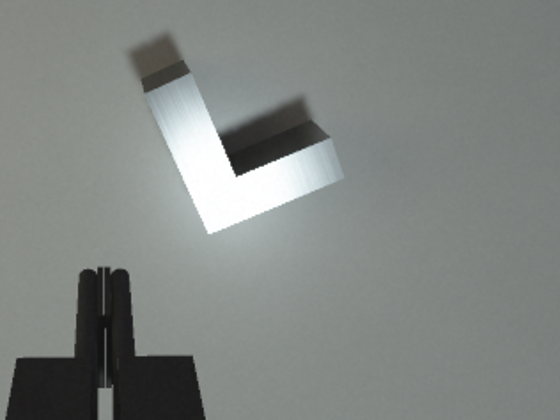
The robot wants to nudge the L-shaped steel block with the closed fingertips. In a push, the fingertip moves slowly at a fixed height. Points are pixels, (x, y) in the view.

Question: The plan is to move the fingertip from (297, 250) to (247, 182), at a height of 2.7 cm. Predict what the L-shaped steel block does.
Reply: It slides along with almost no turn.
